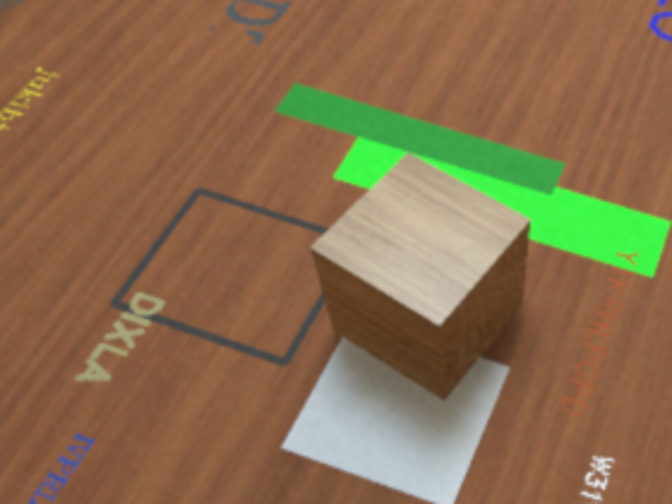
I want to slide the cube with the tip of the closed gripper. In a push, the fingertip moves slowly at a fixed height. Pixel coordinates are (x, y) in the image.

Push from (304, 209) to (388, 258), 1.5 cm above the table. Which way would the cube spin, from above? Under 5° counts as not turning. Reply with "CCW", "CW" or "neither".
neither
